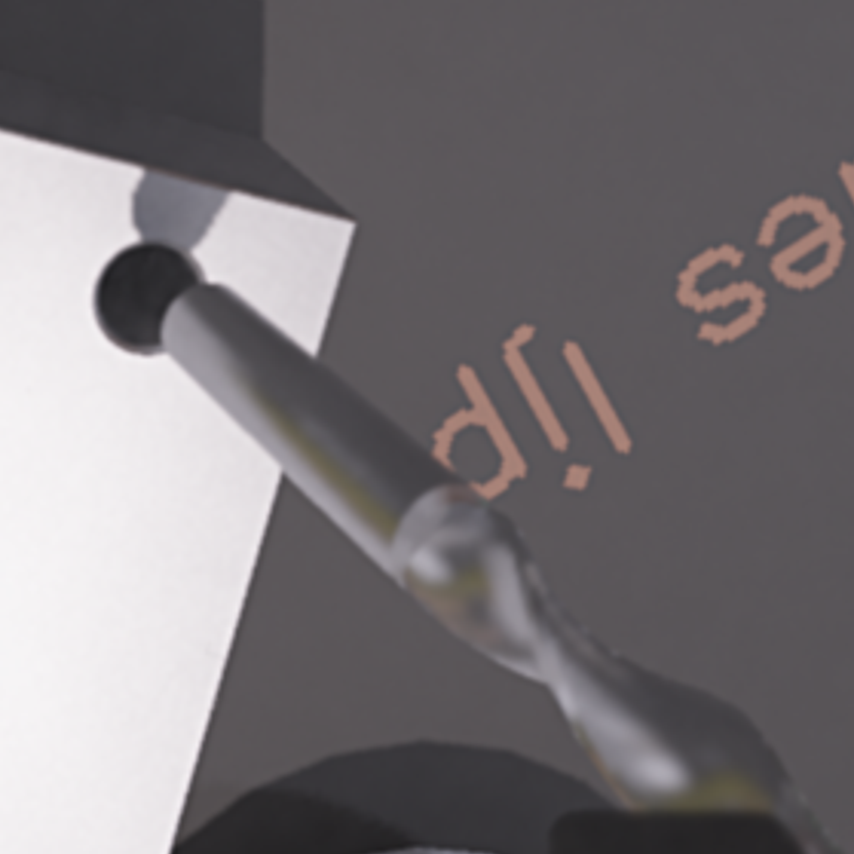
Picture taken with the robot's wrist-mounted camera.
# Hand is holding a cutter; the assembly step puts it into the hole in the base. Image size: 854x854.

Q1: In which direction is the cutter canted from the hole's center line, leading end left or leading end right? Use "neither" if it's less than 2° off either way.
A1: left
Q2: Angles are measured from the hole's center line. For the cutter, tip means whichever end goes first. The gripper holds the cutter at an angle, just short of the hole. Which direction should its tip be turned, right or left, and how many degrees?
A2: Right, 14 degrees
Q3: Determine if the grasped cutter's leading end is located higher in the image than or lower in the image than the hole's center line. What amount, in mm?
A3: higher, 1 mm
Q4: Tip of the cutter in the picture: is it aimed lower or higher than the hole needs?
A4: higher
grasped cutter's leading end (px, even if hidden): [200, 322]
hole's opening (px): [150, 298]
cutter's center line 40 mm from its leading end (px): [576, 661]
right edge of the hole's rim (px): [202, 295]
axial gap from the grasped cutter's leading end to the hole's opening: 10 mm
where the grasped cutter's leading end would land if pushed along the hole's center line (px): [169, 278]
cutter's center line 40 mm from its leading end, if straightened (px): [403, 609]
